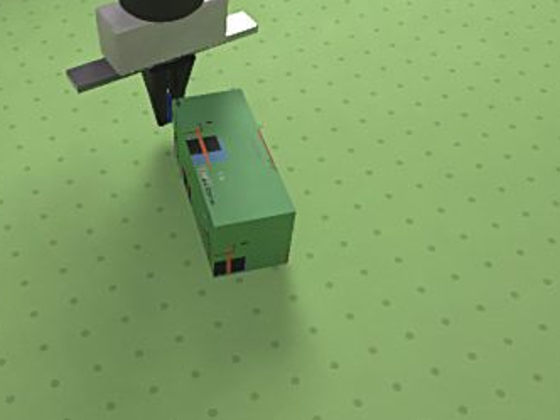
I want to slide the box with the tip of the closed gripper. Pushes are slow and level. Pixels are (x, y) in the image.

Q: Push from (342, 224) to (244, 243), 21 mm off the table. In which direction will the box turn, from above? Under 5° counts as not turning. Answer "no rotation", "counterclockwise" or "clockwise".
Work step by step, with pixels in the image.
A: In the image, it goes mostly left.
The center of mass is at (228, 179).
The push's line passes below the center of mass.
Pushing left, below the center of mass, turns it clockwise.
Answer: clockwise
